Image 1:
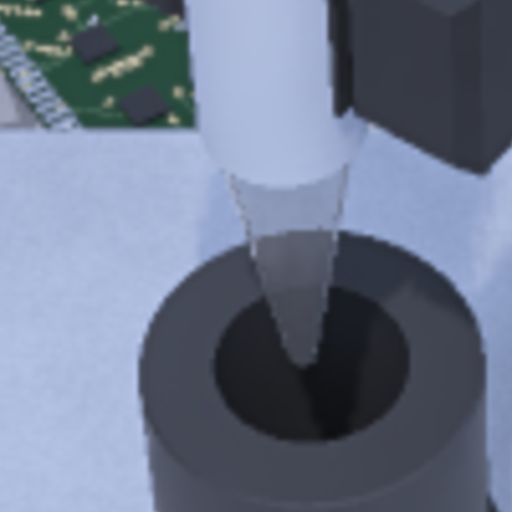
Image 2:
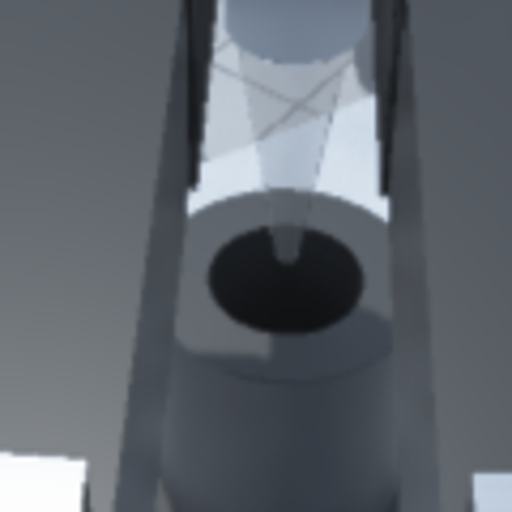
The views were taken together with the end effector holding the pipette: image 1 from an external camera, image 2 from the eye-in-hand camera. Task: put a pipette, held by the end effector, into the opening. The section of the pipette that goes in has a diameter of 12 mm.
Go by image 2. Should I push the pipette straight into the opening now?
Yes. It's lined up and straight, so guide it straight in.
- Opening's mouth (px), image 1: (311, 362)
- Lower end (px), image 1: (302, 355)
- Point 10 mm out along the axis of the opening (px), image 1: (306, 294)
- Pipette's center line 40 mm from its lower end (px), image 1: (279, 59)
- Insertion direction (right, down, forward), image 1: [0.00, 0.64, 0.77]
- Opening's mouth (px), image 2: (286, 278)
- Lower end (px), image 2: (286, 254)
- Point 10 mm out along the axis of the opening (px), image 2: (288, 213)
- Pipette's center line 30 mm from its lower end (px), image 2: (294, 39)
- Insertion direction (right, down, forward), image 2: [-0.03, 0.86, 0.50]
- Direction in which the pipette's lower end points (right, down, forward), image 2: [-0.03, 0.86, 0.50]
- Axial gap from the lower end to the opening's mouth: 2.5 mm
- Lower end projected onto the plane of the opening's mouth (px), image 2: (286, 270)
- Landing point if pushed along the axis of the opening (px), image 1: (303, 372)
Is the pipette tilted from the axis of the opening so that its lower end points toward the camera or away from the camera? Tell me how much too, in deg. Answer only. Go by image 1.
0°
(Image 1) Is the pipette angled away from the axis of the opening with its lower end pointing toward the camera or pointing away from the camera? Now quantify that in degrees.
0°
